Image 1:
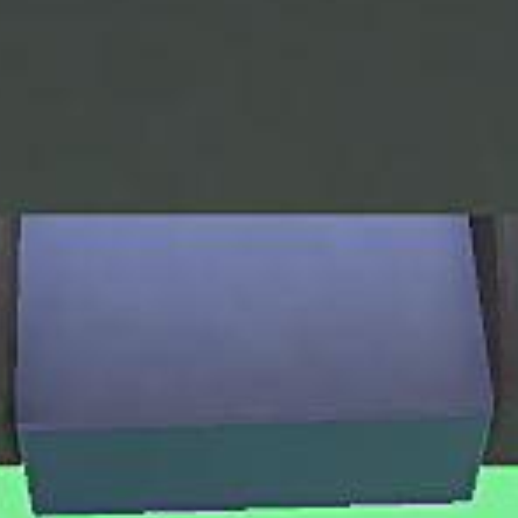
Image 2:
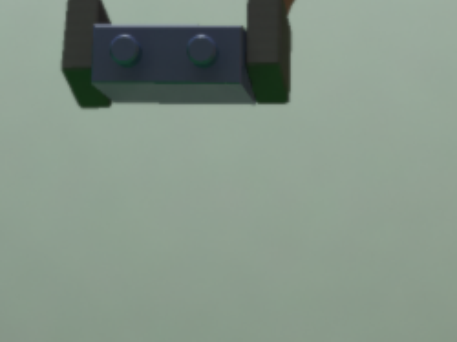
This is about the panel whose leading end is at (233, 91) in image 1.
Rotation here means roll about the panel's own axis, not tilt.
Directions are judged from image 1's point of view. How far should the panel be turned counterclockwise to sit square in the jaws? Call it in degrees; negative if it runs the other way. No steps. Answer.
-2
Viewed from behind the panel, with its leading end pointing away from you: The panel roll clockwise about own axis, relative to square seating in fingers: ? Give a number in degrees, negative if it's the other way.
-2
